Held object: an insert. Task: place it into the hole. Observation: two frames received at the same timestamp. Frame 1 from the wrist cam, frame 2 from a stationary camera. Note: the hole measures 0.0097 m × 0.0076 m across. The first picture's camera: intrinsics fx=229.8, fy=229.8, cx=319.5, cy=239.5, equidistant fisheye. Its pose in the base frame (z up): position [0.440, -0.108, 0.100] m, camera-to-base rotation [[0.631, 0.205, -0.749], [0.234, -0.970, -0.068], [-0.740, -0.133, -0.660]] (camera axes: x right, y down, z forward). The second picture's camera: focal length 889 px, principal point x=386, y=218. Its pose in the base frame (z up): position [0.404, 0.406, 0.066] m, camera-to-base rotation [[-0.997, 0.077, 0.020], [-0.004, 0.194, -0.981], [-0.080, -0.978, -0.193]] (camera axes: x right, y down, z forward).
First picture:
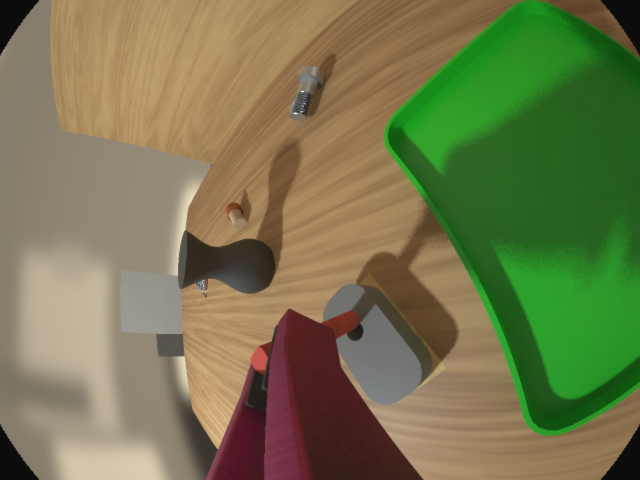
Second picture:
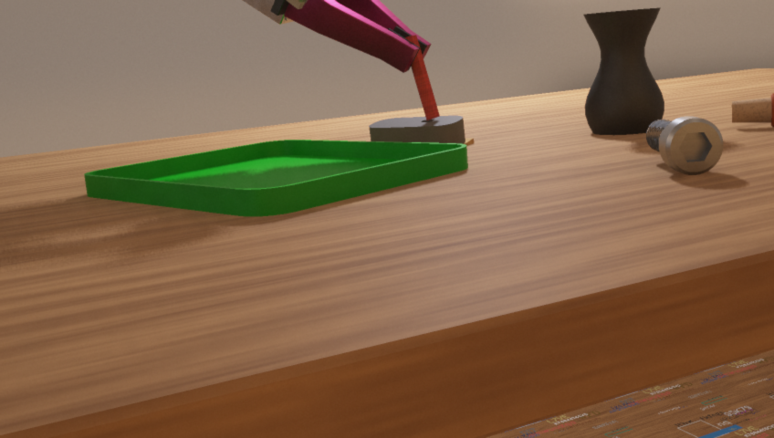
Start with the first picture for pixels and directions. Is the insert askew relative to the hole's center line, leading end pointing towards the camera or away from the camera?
Away
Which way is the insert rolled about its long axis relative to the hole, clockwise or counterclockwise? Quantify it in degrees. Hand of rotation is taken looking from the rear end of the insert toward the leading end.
3° counterclockwise
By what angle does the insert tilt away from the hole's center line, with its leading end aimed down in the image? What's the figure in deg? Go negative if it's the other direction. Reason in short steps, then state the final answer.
Leading end at x=349, y=319
50 mm back along its center line: x=263, y=357
If it were straight, that would be at x=252, y=324
The difference has a component of 33.9 px down in the image
At about 3.24 px/mm, that's 33.9 / 3.24 = 10.5 mm
Its rear end leans asin(10.5 / 50) = 12° that way, so its leading end points up in the image
Final answer: -12
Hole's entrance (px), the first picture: x=354, y=330
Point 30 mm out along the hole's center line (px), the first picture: x=306, y=337
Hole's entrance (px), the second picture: x=428, y=120
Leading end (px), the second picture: x=433, y=118
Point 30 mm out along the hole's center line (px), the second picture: x=423, y=72
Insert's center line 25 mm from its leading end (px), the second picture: x=422, y=79
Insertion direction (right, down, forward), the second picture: [0.12, 0.95, 0.28]
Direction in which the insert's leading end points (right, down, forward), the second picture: [0.29, 0.95, 0.13]
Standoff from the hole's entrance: 2.1 mm
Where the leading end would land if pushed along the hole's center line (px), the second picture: x=434, y=121
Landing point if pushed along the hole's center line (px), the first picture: x=352, y=319
